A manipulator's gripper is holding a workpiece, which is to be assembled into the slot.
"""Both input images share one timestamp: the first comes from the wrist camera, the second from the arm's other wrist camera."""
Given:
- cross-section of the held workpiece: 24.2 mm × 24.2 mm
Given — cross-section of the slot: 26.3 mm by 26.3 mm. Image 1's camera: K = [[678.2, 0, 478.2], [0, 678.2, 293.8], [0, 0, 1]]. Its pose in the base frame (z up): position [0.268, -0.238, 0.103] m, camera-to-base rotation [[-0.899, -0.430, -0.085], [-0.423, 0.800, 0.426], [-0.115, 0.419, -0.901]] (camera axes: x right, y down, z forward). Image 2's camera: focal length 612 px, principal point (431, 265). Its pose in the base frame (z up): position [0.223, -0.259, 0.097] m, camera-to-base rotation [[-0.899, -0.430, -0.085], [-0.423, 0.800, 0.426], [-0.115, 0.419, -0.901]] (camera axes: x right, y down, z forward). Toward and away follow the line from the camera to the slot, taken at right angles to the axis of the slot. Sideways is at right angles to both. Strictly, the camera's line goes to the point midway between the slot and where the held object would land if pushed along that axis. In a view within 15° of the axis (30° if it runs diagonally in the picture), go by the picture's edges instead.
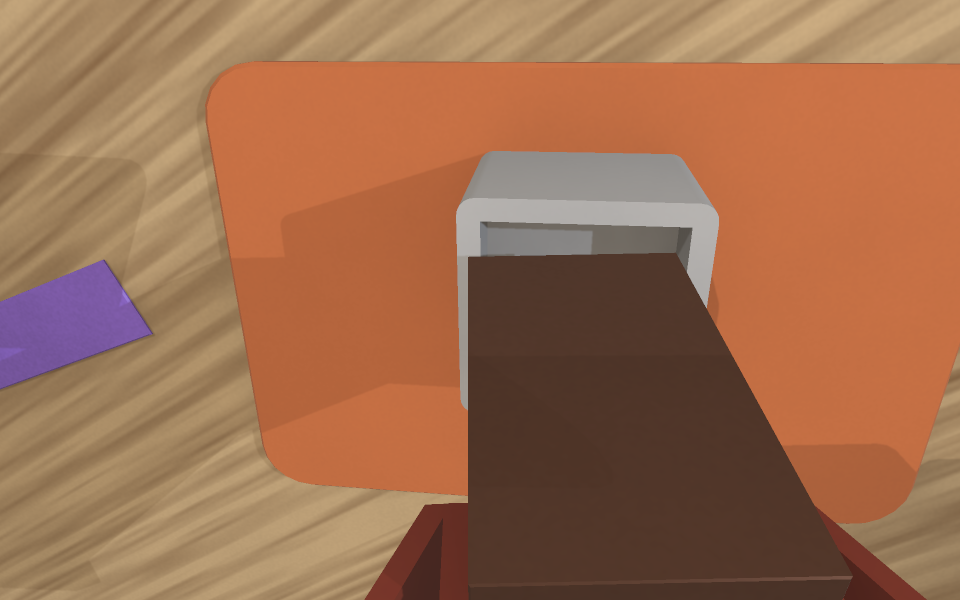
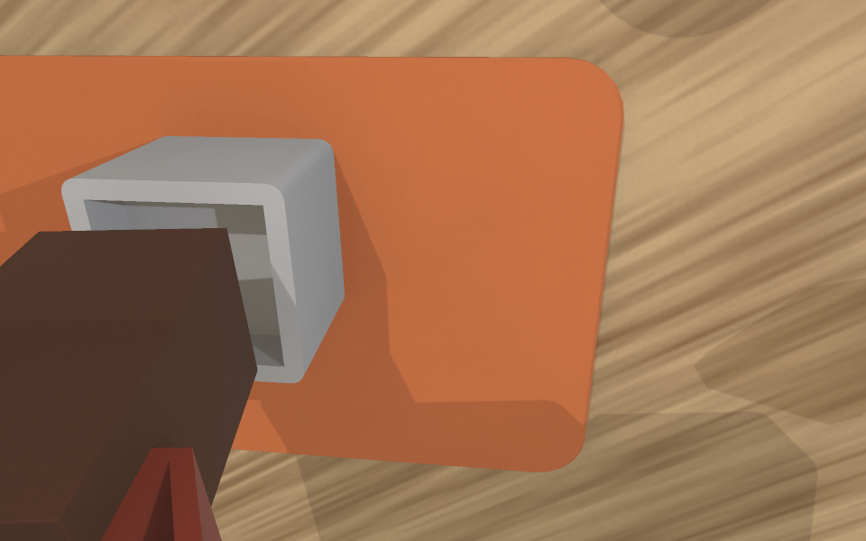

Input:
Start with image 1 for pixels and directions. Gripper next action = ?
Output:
Swing the workpiece's tail end 7° to the left and 7° toward the viewer, pivoting on its tip. Move the workpiece 1.7 mm to the right. Then push it straight in.
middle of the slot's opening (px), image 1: (579, 318)
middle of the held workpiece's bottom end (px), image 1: (566, 338)
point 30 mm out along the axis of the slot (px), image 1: (584, 463)
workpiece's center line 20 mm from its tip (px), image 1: (590, 454)
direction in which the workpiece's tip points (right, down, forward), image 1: [-0.01, -0.53, 0.85]
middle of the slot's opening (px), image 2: (188, 287)
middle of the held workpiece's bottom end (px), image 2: (156, 305)
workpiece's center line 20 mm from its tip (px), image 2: (90, 409)
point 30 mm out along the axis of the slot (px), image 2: (51, 417)
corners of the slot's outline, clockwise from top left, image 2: (83, 199), (263, 205), (284, 366), (124, 357)
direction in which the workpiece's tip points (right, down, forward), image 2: [-0.01, -0.53, 0.85]
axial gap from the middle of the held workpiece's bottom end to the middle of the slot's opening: 5.9 mm
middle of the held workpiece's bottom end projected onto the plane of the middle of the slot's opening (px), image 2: (177, 286)
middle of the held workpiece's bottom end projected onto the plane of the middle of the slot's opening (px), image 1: (566, 317)
